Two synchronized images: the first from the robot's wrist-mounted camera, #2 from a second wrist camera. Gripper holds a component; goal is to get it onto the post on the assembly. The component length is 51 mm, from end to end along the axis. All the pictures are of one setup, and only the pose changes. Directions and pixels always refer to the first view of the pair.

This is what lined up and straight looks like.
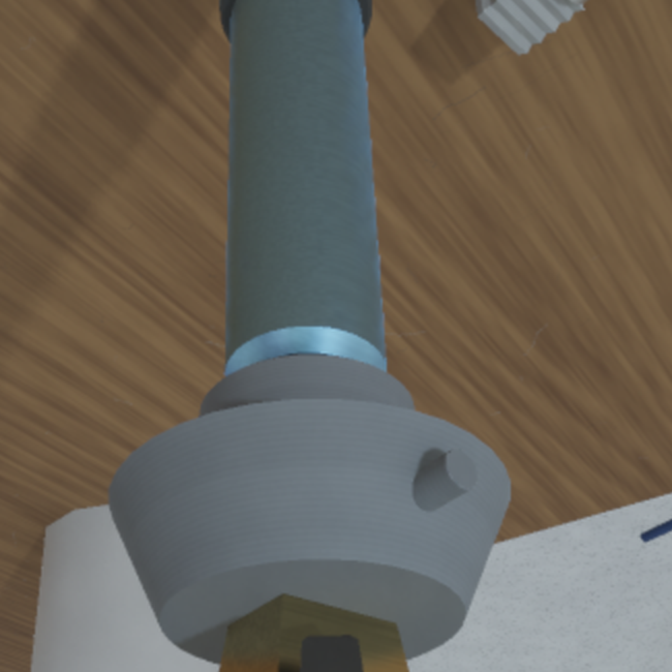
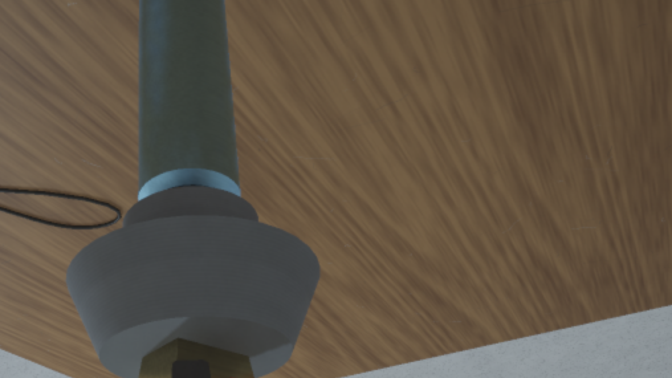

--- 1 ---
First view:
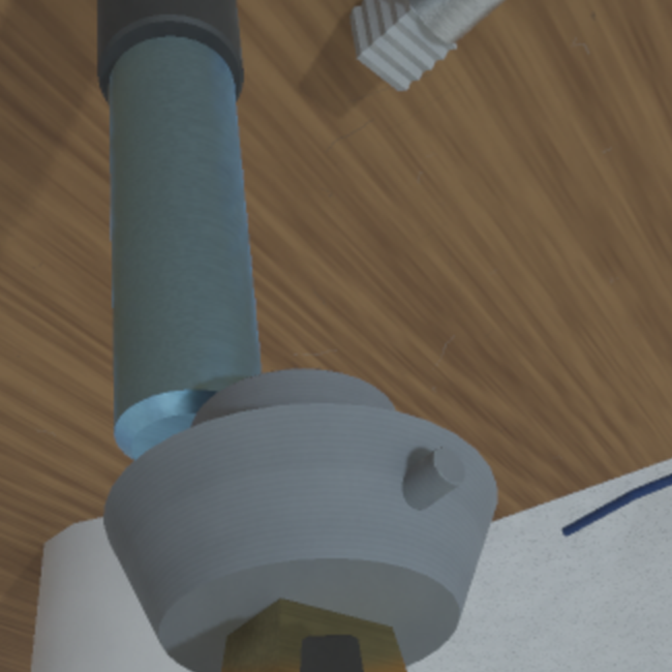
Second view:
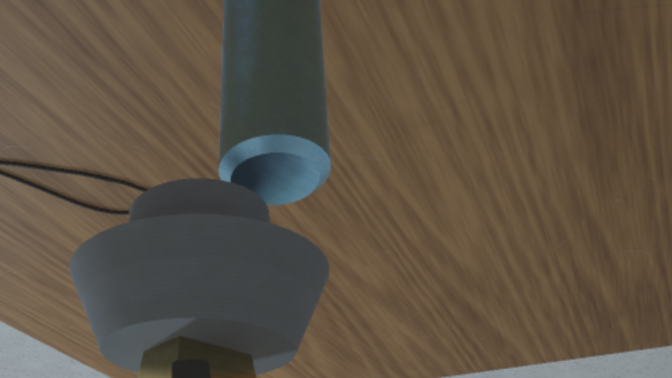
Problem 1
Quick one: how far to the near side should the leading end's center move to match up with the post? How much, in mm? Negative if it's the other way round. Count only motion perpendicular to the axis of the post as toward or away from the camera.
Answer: -7

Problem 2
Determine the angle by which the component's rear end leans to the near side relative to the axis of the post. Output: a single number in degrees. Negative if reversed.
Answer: 4

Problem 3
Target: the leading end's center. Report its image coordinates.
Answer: [294, 433]

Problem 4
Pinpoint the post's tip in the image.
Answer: [192, 446]

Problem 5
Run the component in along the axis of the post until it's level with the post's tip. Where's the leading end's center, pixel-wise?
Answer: [291, 409]

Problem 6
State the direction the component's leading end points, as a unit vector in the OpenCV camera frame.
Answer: [-0.06, -0.85, 0.53]

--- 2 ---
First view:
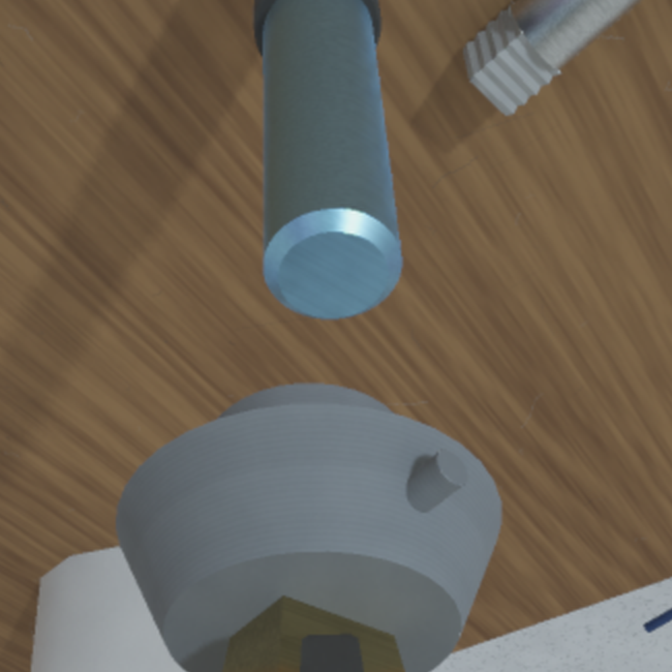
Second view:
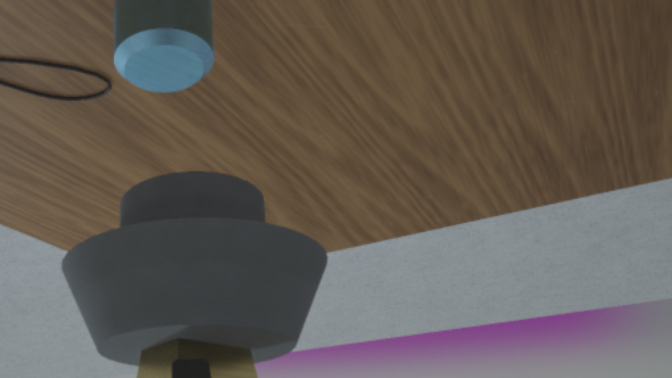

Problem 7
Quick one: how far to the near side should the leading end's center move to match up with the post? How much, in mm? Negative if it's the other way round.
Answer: 3

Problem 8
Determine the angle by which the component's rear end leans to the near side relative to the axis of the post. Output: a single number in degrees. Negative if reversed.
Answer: -1

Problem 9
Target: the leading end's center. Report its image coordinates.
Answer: [306, 452]

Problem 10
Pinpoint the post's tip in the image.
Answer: [333, 276]

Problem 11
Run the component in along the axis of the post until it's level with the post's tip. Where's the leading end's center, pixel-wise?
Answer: [300, 293]

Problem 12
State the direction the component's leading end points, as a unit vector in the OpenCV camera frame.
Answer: [-0.02, -0.79, 0.61]

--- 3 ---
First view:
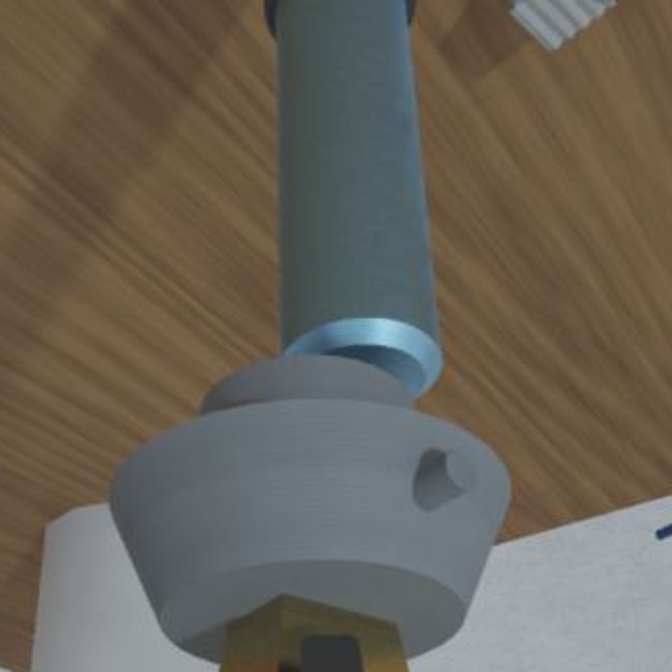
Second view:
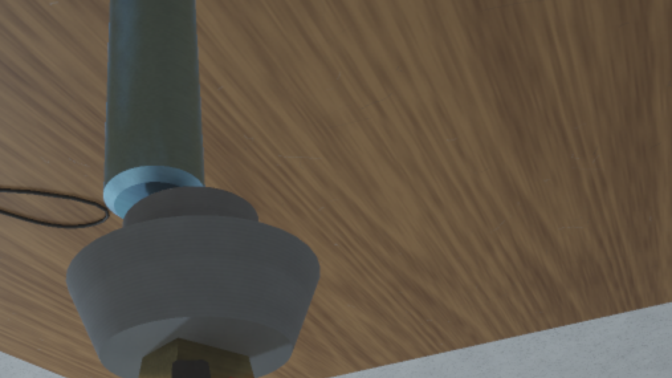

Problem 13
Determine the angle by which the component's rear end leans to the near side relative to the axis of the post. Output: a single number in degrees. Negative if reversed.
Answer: 0

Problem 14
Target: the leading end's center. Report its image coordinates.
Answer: [307, 416]

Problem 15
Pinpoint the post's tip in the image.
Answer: [361, 382]

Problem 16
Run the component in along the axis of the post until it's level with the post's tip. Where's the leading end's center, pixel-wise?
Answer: [306, 384]

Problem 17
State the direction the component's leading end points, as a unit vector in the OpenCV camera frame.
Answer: [-0.02, -0.88, 0.48]
